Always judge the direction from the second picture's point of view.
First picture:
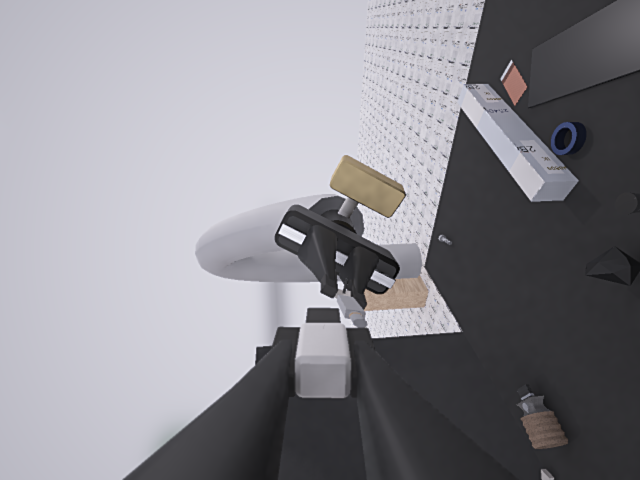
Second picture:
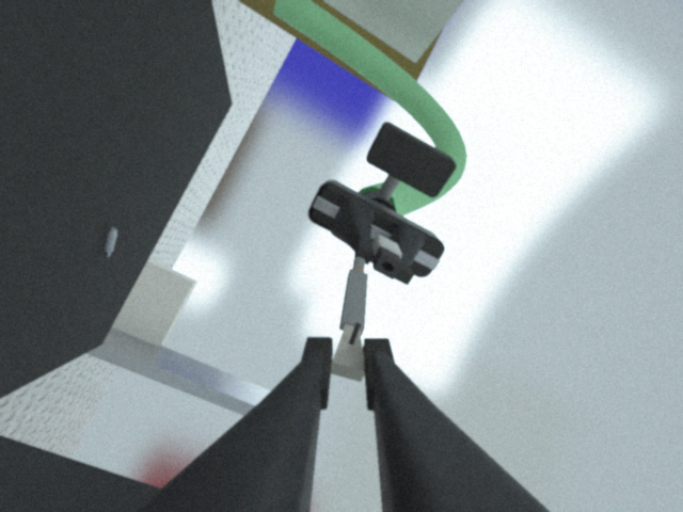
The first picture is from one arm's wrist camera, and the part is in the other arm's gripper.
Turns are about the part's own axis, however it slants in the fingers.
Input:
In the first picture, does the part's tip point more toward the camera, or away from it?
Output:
Toward
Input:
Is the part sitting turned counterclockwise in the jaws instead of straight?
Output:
No
